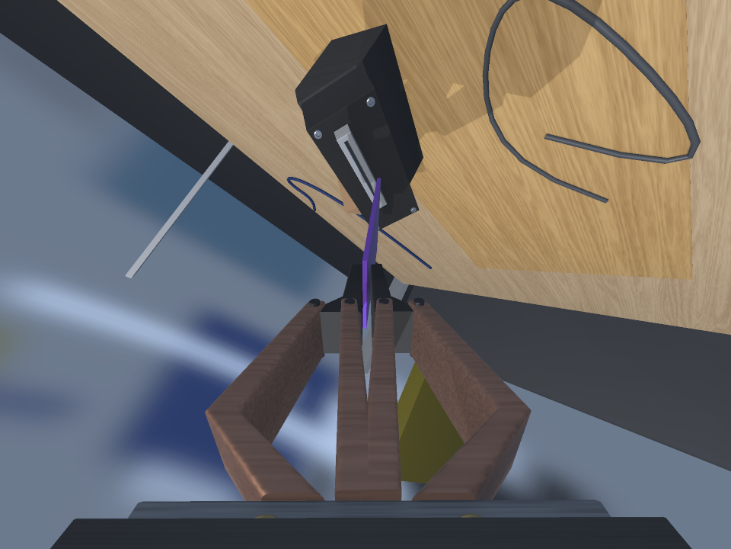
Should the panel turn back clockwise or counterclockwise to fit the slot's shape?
counterclockwise
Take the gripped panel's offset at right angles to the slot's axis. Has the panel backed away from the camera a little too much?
Yes
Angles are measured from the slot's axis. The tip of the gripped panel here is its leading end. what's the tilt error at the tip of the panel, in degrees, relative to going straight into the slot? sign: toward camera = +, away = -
-13°
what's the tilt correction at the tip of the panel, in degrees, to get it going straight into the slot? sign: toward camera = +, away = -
+13°
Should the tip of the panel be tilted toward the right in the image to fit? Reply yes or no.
no
